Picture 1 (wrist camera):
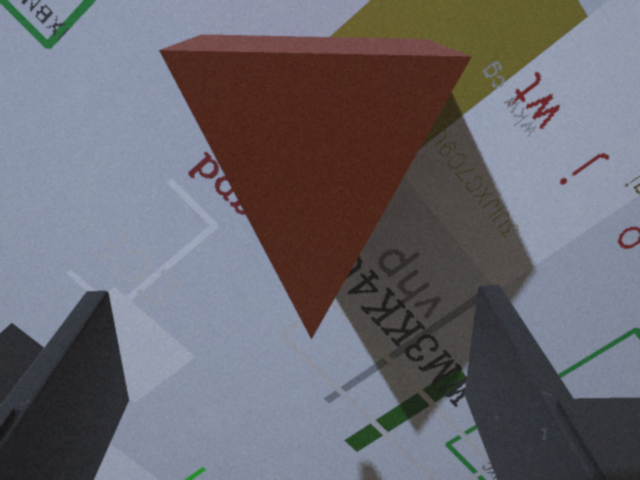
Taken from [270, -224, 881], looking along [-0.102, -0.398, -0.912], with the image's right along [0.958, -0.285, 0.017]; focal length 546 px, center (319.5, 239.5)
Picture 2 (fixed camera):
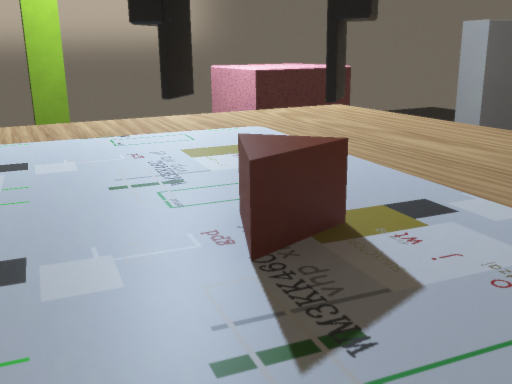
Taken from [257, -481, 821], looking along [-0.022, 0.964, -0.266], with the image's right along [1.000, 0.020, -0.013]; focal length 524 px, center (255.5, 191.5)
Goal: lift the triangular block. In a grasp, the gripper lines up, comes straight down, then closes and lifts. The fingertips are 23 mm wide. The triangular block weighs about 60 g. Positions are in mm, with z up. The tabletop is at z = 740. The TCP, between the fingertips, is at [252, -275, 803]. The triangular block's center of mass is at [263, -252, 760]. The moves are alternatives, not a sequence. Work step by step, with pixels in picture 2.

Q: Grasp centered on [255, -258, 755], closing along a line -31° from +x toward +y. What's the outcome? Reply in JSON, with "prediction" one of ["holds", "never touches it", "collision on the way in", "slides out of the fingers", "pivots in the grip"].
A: Open fingertips: [207, 192] and [323, 211]
Their height above the table: 15 mm
Way in: clear.
The fingers overlap it by 25 mm from their tips.
Width at the pads: 38 mm
Once gripped, the pads press on it about 25° from head-on.
Weight: about 60 g
Center of mass: [279, 187], 9 mm horizontally from the middle of where it's gripped
The pads can hold that.
Answer: {"prediction": "holds"}

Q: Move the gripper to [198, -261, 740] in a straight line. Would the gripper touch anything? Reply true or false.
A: Path of the gripper's tip: [253, 98] to [136, 236]
Height above the table: 63 mm to 0 mm
After 30 mm, a finger hits the triangular block at [293, 150].
Answer: true
